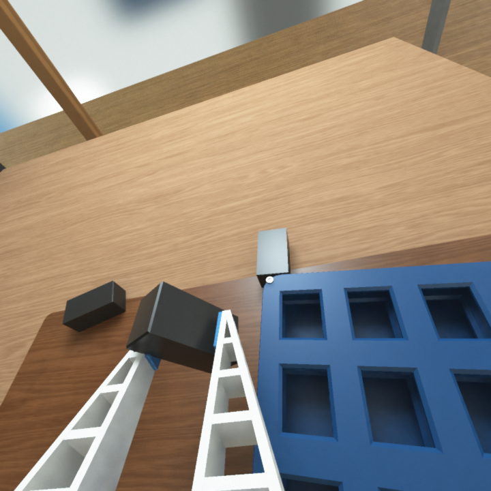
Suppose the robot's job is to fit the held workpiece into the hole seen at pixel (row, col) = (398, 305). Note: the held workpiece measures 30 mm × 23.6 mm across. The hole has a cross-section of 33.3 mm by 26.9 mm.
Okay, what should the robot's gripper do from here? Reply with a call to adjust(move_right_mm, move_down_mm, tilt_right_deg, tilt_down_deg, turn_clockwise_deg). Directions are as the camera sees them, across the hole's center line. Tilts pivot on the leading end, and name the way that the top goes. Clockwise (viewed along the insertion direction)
adjust(44.2, 30.0, 31, 3, 10)
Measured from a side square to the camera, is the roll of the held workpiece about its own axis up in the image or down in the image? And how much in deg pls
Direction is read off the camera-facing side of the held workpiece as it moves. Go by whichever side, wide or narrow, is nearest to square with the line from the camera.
31° up
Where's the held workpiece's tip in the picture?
(226, 345)
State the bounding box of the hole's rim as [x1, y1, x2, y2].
[281, 366, 333, 437]
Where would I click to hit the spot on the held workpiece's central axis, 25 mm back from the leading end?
(195, 332)
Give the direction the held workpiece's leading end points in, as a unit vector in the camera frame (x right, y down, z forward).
[0.72, 0.47, 0.51]
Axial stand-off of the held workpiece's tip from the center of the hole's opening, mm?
Unclear when looking along the axis: roughly 0 to 15 mm. A side view would settle it.
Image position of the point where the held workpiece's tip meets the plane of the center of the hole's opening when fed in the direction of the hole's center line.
(232, 351)
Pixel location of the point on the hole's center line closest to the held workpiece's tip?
(303, 394)
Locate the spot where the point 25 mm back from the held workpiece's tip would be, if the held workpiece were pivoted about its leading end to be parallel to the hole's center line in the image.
(213, 330)
